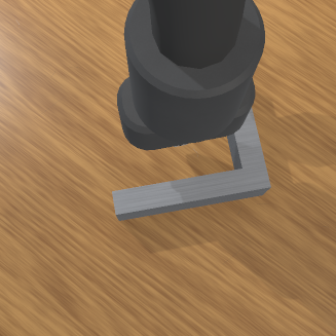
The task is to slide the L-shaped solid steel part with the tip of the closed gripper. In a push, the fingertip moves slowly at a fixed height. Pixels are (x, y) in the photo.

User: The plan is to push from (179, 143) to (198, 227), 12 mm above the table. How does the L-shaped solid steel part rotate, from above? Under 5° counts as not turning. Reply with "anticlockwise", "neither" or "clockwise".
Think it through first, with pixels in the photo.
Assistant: In the photo, it goes mostly down.
The center of mass is at (211, 162).
The push's line passes left of the center of mass.
Pushing down, left of the center of mass, turns it counterclockwise.
Answer: anticlockwise
